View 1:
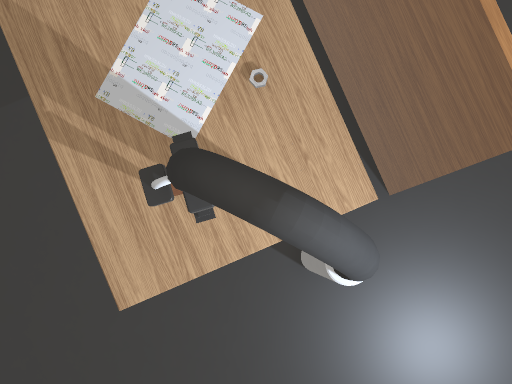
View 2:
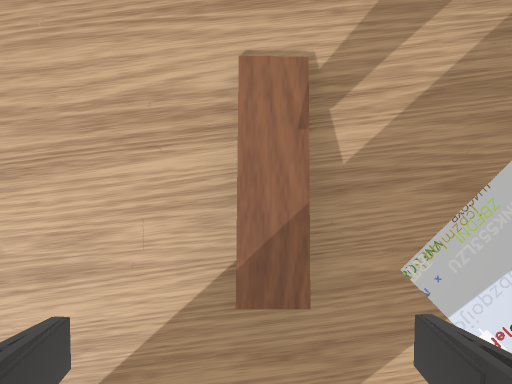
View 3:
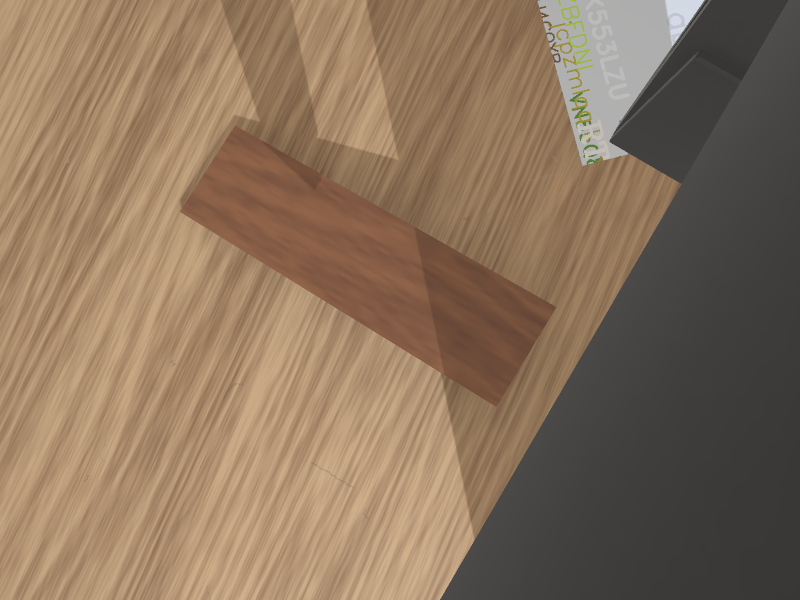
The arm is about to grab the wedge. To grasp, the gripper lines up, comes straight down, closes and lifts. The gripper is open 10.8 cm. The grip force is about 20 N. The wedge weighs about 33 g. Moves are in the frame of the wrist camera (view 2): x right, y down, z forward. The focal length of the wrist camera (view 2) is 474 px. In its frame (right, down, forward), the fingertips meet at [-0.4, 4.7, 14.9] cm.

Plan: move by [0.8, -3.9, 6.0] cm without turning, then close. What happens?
The fingers miss it, and close on air.
